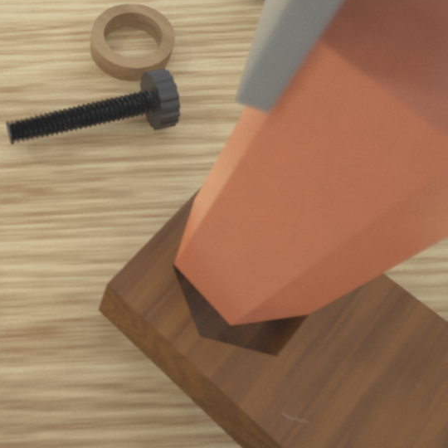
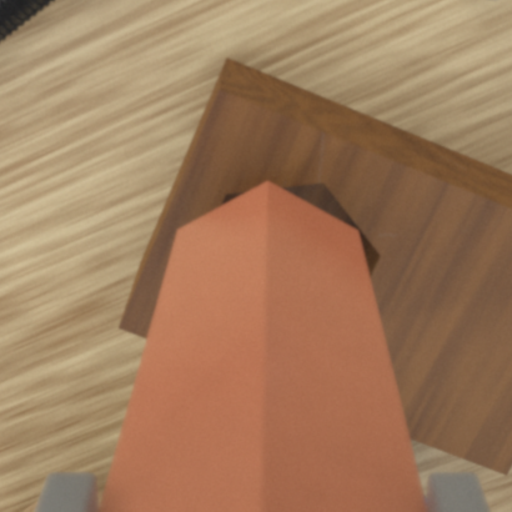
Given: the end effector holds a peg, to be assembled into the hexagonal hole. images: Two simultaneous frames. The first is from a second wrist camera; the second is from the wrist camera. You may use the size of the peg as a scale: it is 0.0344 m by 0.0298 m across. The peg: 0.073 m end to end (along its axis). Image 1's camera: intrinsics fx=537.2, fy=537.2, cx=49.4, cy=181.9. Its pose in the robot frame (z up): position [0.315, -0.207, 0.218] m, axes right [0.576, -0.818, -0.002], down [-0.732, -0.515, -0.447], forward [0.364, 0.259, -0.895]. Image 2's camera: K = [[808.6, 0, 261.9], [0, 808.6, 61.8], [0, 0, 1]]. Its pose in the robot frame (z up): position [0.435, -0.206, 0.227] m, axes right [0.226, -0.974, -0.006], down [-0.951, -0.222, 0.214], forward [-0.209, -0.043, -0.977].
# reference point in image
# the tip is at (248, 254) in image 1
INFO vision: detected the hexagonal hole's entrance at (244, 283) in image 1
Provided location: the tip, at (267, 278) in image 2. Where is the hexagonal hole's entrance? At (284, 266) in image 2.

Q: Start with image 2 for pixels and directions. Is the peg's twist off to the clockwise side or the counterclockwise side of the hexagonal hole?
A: counterclockwise
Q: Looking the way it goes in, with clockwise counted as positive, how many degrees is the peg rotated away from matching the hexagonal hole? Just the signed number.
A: -22.8
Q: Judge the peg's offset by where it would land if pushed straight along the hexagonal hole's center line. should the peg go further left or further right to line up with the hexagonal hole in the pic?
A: further right
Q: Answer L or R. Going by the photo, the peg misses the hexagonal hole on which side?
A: L
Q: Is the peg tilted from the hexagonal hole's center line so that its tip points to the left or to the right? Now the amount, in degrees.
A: right, 0.4°
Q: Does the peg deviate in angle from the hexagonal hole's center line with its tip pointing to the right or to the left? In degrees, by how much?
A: right, 0.4°
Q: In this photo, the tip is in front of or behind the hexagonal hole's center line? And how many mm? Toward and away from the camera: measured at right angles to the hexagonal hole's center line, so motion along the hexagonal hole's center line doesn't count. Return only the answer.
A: in front, 3 mm
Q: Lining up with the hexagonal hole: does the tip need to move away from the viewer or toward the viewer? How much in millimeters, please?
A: away, 3 mm
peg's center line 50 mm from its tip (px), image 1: (361, 137)
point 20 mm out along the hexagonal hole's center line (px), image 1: (275, 256)
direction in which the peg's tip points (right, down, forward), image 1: [0.01, 0.45, 0.89]
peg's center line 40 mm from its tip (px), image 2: (265, 436)
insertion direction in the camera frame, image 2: [0.01, -0.21, 0.98]
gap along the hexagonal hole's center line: 10 mm
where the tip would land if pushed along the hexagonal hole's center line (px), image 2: (267, 251)
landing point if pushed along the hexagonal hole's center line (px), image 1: (234, 267)
